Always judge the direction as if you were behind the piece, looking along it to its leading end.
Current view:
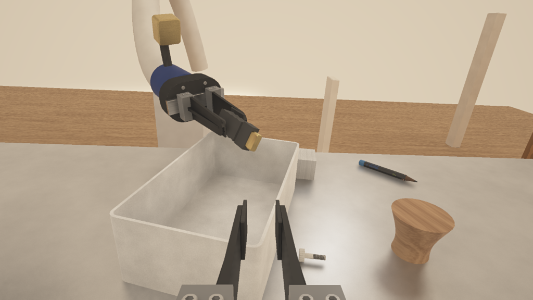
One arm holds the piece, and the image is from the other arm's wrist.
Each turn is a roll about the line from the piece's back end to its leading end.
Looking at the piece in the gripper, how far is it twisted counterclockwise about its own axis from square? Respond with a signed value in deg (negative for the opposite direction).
+31
